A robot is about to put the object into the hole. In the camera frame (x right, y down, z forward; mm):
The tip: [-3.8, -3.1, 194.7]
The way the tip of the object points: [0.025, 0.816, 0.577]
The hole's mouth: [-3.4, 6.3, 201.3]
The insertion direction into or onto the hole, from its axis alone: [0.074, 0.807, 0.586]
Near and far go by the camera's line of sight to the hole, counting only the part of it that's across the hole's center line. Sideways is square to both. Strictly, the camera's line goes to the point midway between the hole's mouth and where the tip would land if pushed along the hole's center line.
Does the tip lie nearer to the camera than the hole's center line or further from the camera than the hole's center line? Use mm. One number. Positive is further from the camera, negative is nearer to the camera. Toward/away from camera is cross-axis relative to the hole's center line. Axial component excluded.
0.2
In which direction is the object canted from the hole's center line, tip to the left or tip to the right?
left
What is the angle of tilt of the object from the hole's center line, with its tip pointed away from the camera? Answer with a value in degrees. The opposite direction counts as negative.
0
